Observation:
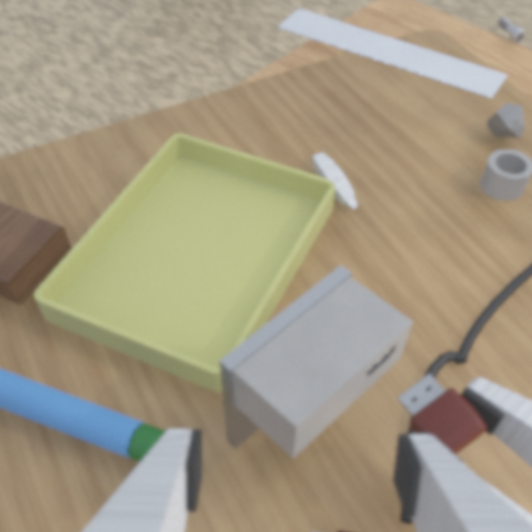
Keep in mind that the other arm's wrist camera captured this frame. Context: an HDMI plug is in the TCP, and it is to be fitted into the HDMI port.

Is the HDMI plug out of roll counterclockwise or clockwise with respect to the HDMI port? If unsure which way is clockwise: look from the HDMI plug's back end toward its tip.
counterclockwise
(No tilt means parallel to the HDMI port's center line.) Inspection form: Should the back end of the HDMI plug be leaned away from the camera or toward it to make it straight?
The back end should be leaned 7° away from the camera.
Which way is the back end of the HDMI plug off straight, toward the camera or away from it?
Toward the camera, by 7°.
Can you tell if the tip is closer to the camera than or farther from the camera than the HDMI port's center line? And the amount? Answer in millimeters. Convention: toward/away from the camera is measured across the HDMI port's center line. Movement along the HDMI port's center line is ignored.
Can't tell exactly from this view: somewhere between 5.0 mm farther and 16.0 mm farther. A closer look or another angle would help.
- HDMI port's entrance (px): (381, 361)
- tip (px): (413, 387)
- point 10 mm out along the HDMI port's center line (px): (403, 378)
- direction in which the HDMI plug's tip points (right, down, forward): [-0.54, -0.69, 0.49]
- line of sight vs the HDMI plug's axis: 72°
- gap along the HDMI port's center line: 13.1 mm
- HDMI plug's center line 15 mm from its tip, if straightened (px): (448, 414)
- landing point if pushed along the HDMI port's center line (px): (384, 365)
